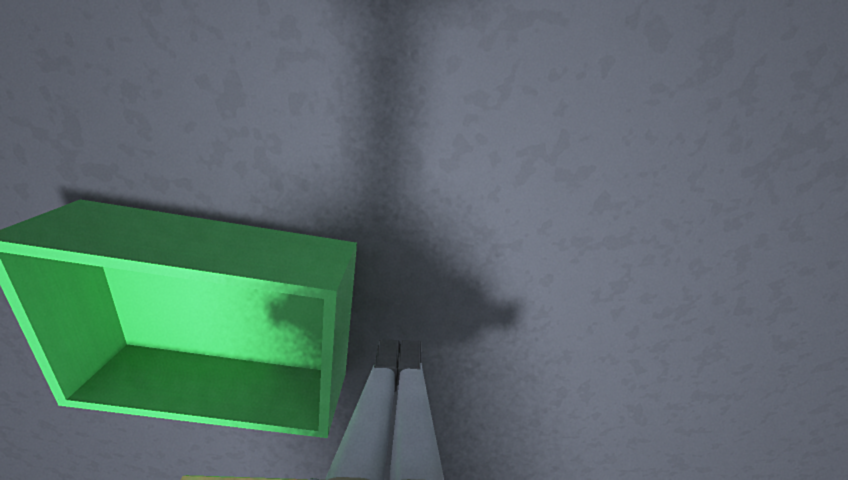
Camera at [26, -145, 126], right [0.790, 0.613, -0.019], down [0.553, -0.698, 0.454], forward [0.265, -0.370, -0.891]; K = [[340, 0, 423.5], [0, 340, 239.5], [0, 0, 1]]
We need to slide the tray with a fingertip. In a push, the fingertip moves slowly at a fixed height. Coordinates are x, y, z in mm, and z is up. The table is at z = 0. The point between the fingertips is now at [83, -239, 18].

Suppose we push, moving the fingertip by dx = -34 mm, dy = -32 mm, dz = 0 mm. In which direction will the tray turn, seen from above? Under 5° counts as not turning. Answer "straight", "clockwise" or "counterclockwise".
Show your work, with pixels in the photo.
The push goes from [400, 351] to [295, 357].
In the photo, it goes mostly left.
The center of mass is at [215, 316]. Projected to the push's height, it's at [207, 324].
The push's line passes below the center of mass.
Pushing left, below the center of mass, turns it clockwise.
Answer: clockwise

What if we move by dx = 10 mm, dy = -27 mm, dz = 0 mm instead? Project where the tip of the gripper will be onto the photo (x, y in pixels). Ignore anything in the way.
[383, 394]

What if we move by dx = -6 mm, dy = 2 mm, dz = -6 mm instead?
[393, 332]
